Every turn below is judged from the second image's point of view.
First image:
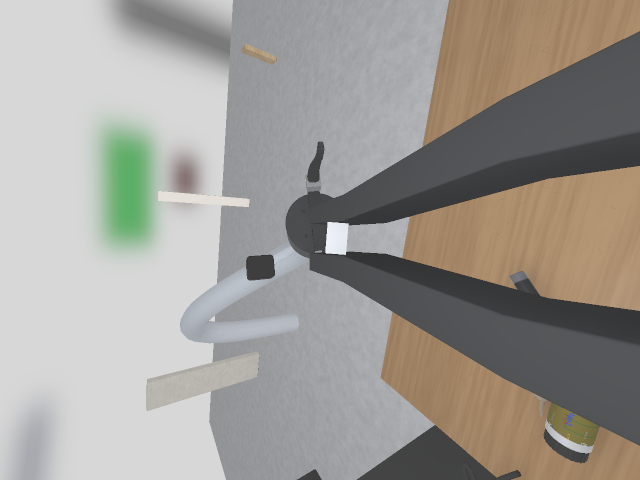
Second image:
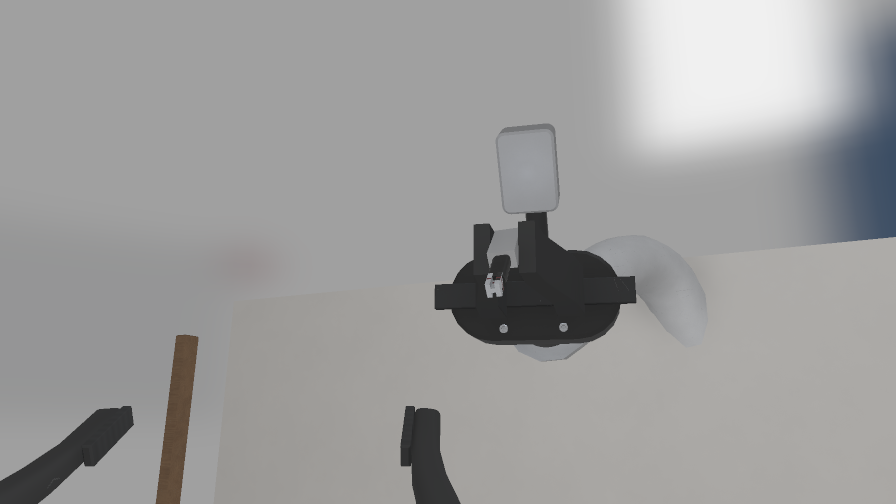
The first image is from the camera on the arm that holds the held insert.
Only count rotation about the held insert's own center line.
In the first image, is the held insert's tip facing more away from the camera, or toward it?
away
